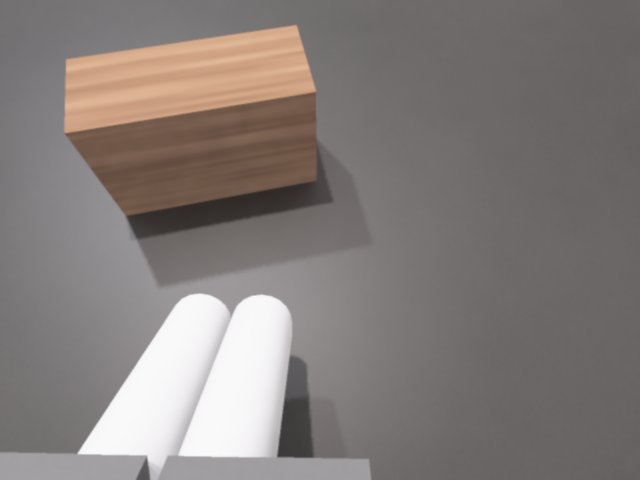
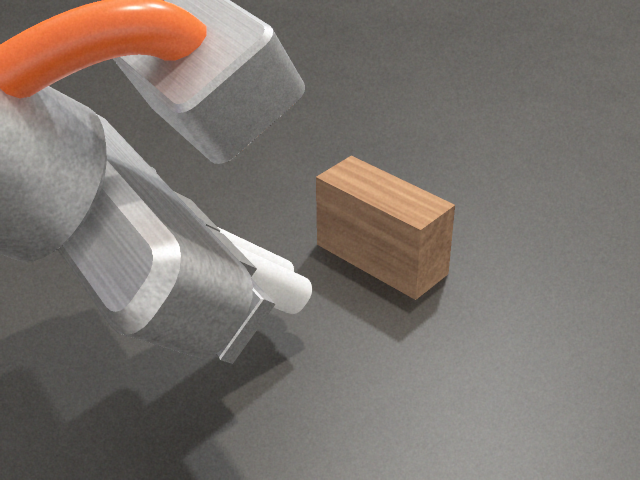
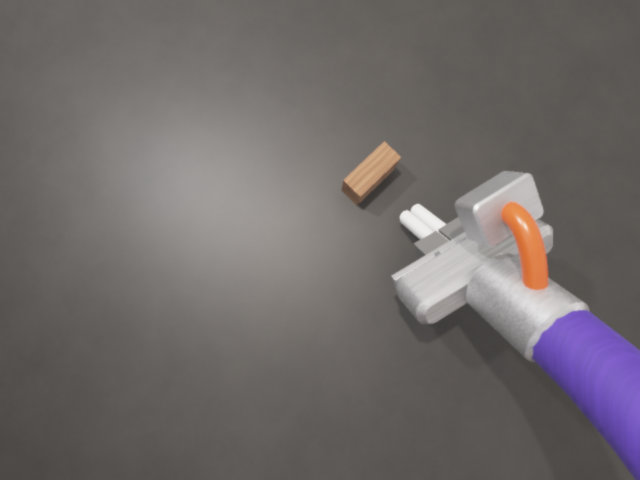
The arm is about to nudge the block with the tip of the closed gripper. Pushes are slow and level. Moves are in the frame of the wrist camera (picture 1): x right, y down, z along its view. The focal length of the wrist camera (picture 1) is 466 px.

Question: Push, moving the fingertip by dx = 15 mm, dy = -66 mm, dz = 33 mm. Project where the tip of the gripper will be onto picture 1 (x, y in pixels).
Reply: (309, 61)

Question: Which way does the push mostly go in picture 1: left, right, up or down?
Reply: up

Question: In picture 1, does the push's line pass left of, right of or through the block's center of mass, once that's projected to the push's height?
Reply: Right of it

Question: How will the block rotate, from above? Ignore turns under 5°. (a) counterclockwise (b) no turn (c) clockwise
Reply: a
